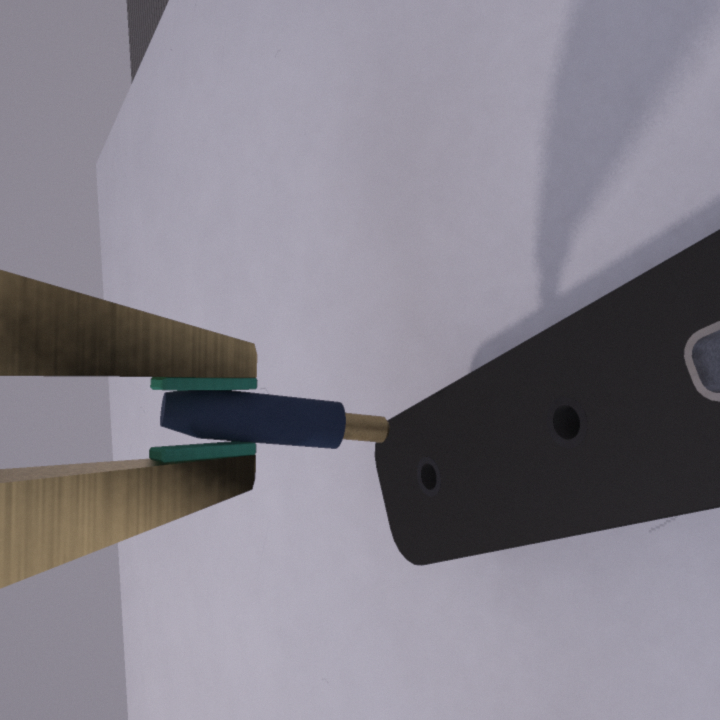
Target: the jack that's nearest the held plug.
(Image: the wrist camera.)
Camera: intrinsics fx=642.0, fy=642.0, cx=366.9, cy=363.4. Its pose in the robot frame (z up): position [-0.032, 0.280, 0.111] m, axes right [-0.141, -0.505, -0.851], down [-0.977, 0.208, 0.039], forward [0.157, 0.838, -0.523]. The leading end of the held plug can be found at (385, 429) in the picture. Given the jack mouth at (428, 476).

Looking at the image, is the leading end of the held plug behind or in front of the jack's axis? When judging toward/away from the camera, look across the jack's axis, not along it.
In front
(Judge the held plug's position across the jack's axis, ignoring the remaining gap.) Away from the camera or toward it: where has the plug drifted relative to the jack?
Toward it
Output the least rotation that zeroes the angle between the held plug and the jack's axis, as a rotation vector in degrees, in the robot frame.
[6, -11, 0]
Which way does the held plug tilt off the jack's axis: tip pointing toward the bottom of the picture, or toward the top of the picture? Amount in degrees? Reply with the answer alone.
Down, 11°
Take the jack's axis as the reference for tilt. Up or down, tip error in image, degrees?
Down 11°
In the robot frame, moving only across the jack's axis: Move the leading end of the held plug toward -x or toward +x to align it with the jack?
-x
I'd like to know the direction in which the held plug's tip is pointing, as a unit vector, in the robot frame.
[-0.19, -0.11, -0.98]
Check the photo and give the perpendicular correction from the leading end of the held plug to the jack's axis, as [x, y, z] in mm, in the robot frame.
[-11.1, 3.1, 0.0]
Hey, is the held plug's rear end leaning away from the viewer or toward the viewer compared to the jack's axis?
Away
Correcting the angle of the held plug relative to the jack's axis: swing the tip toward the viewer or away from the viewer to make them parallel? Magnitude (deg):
Away, 6°
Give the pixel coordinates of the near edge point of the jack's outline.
(436, 475)
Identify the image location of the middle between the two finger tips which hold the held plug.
(249, 415)
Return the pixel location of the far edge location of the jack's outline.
(421, 477)
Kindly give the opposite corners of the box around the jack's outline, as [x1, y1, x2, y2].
[421, 463, 436, 489]
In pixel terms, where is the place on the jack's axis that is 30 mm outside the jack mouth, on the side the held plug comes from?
(306, 496)
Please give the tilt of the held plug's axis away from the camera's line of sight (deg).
65°
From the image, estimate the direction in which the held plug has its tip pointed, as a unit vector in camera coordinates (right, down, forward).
[0.91, 0.12, 0.39]
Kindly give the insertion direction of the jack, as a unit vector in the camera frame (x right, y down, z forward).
[0.85, -0.04, 0.52]
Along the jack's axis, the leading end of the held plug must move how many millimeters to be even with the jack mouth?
11.5 mm
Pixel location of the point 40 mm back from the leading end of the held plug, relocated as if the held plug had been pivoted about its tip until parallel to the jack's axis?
(197, 450)
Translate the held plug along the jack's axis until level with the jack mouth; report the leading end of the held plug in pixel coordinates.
(429, 424)
